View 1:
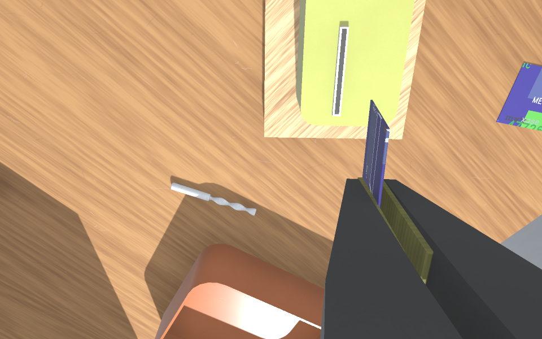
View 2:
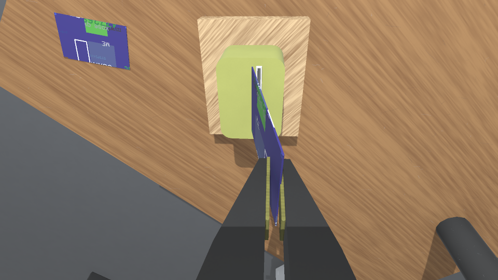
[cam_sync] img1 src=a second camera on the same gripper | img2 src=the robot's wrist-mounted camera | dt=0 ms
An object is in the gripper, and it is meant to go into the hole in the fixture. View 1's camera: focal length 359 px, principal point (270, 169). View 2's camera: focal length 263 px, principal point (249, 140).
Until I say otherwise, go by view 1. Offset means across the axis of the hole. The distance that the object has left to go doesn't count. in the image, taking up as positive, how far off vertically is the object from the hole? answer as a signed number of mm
-28 mm
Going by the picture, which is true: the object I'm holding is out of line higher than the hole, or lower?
lower
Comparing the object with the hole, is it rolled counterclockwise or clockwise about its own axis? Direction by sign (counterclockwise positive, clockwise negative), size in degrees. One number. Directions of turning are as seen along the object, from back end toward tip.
0
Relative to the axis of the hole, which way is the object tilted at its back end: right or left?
Left
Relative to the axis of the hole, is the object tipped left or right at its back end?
Left
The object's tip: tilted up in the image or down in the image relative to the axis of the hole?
Down
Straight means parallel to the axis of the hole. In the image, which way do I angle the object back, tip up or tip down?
Tip up
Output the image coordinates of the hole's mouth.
(340, 73)
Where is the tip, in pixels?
(365, 153)
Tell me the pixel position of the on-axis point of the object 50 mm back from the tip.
(370, 183)
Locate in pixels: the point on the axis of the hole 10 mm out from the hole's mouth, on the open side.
(343, 76)
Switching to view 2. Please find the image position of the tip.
(252, 101)
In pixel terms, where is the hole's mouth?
(258, 95)
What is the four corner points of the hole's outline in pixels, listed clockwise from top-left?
(257, 68), (260, 68), (260, 119), (257, 119)
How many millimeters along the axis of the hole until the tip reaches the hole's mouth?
Can't tell exactly at this size: probably 72 to 99 mm. A closer look would settle it.
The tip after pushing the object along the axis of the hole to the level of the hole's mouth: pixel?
(256, 68)
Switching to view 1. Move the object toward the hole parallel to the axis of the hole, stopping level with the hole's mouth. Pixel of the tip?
(339, 114)
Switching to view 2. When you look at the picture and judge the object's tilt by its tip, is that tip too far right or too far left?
The tip is too far left.
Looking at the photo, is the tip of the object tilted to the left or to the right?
To the left.
